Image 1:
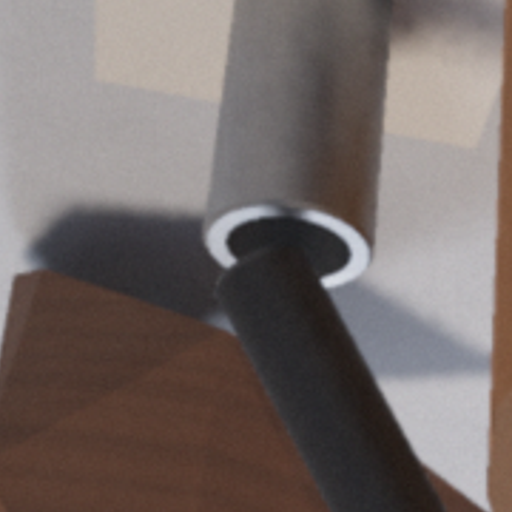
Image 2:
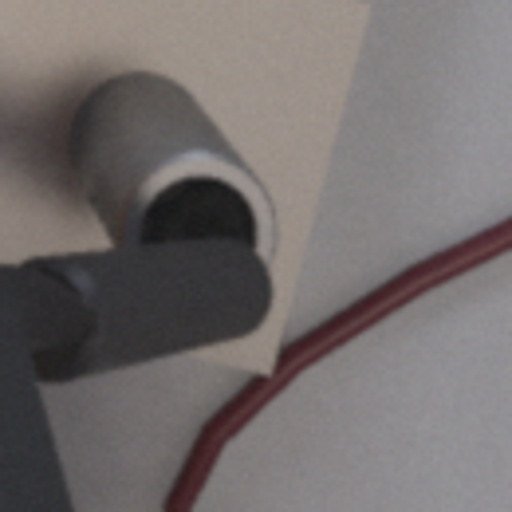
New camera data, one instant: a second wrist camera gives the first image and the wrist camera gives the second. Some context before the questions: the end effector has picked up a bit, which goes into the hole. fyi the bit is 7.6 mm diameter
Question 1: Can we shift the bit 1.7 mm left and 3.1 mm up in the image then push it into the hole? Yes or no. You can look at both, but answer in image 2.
No. Swing the bit's back end 29.3° right and 15.4° down in the image, pivoting on its leading end. Then make that move, and push it straight in.
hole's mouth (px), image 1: [289, 249]
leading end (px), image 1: [255, 264]
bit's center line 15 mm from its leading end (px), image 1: [348, 436]
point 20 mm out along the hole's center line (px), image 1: [264, 484]
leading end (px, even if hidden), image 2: [228, 287]
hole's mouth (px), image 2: [198, 235]
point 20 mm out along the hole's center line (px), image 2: [260, 331]
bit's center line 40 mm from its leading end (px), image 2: [42, 320]
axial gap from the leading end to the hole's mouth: 3.2 mm
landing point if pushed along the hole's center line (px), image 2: [219, 273]
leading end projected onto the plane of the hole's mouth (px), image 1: [260, 227]
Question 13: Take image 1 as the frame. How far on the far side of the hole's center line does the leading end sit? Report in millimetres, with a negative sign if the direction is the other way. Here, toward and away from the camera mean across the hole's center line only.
-2.6
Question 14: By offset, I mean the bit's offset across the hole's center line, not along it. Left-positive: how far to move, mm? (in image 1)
-2.3 mm
